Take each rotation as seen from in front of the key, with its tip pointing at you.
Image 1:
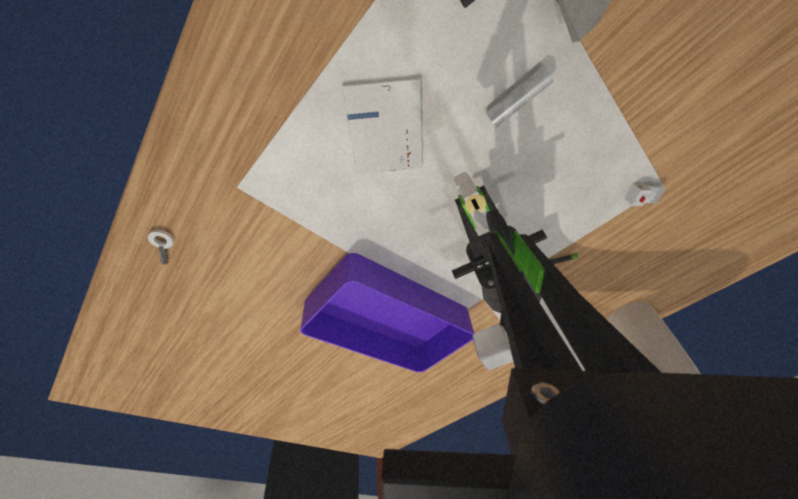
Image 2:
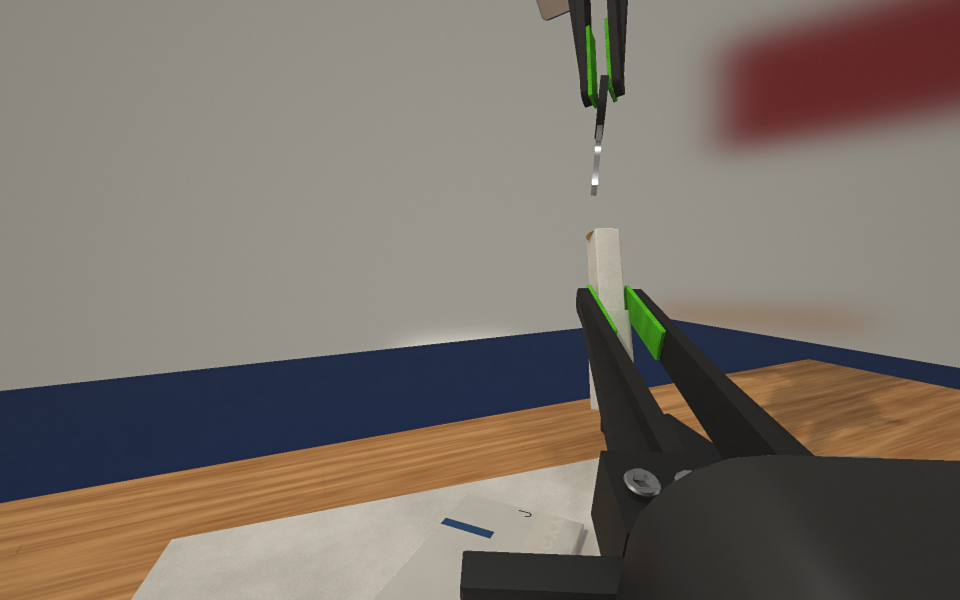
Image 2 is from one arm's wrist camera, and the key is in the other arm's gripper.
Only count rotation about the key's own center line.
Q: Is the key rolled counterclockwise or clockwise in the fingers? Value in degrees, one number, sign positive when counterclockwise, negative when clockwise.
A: -20.2

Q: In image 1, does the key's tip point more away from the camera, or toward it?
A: Away
